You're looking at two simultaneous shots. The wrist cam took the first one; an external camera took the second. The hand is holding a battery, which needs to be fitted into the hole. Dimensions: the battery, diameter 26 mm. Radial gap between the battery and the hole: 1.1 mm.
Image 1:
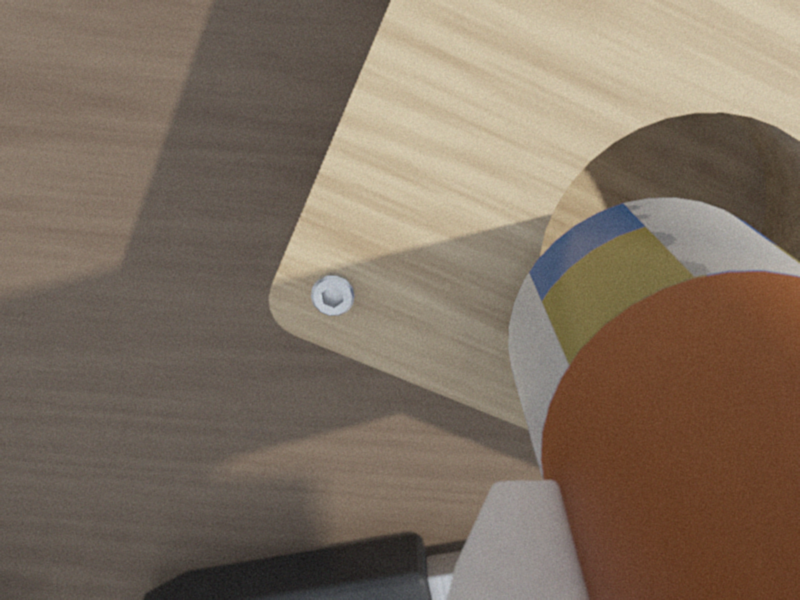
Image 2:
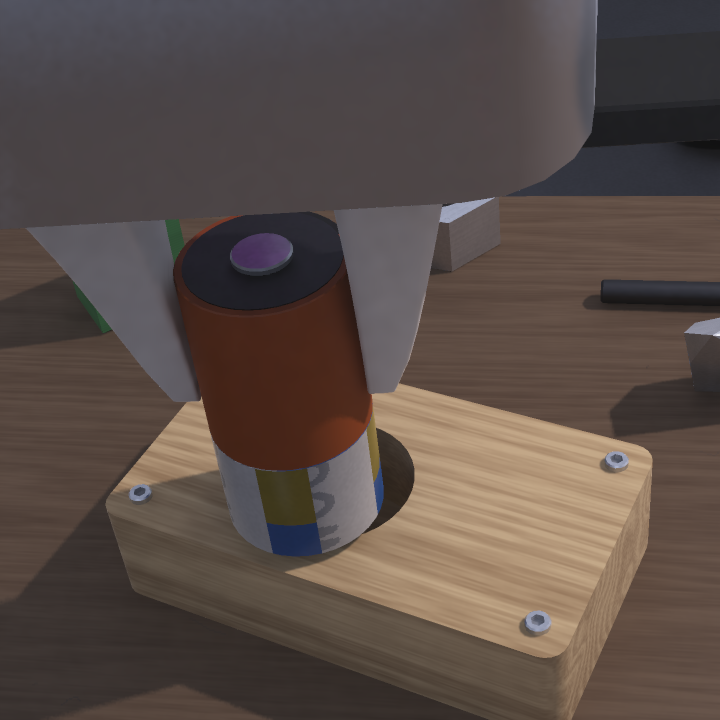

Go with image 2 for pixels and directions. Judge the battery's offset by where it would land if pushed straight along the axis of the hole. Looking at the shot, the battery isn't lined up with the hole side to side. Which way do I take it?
Right
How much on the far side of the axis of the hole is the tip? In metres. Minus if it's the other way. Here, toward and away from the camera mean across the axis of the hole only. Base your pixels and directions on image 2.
-0.0051
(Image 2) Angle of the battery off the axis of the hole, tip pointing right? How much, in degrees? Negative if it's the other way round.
0
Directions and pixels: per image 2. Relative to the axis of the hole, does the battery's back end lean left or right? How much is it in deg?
0°
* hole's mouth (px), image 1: (691, 266)
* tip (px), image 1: (648, 333)
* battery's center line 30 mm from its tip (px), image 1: (783, 529)
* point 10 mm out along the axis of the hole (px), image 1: (730, 306)
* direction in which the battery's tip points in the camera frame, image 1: [0.00, -0.36, 0.93]
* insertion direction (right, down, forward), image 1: [0.00, -0.36, 0.93]
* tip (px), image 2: (306, 498)
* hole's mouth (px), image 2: (332, 478)
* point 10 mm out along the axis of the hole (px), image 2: (325, 436)
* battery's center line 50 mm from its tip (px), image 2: (262, 257)
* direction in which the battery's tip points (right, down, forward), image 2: [0.10, 0.75, 0.65]
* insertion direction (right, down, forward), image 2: [0.10, 0.75, 0.65]
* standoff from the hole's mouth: 0.0016 m
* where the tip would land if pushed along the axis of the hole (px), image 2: (307, 505)
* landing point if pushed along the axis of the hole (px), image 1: (643, 326)
